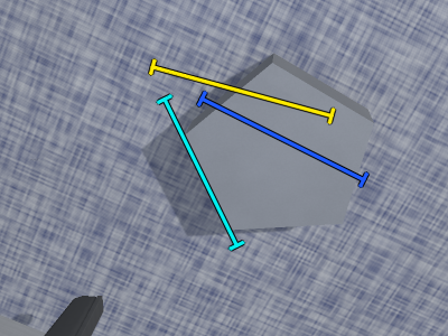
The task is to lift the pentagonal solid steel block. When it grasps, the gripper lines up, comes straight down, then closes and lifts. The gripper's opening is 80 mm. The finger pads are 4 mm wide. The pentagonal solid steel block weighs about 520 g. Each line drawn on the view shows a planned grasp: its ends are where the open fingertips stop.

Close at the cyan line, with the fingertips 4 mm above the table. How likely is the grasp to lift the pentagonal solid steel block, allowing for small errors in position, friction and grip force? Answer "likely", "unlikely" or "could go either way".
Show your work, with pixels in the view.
Open fingertips: (164, 99) and (236, 245)
Way in: clear.
Between the pads: nothing. They close 4 mm to the side of it.
Answer: unlikely
